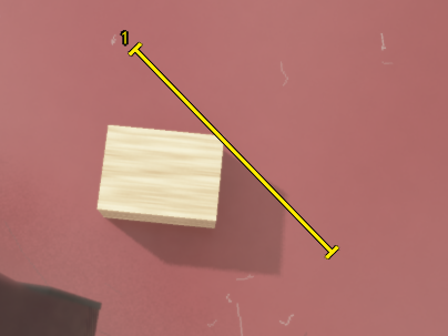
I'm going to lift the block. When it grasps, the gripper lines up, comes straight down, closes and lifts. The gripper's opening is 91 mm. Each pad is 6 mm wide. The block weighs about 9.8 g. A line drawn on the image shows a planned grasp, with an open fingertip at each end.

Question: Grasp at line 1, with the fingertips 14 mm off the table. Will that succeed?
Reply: No
